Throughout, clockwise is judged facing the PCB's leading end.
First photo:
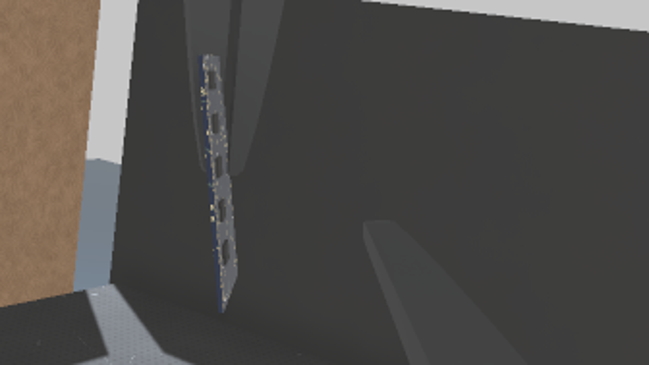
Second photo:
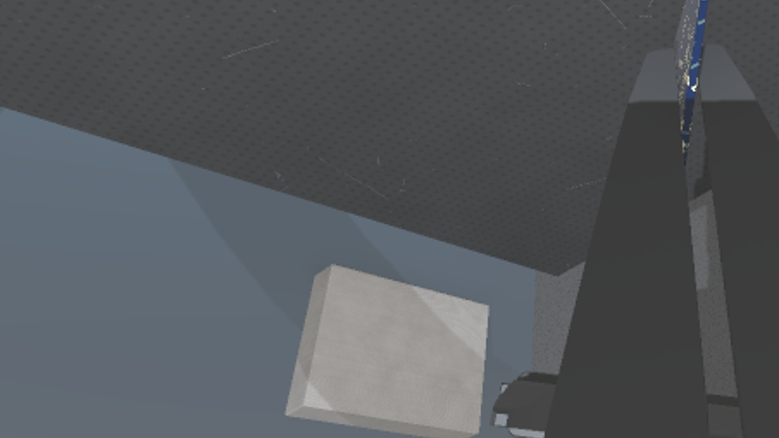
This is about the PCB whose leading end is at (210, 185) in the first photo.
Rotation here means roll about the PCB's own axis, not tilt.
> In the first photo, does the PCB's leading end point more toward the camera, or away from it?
toward

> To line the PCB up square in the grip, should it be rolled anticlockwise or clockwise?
clockwise
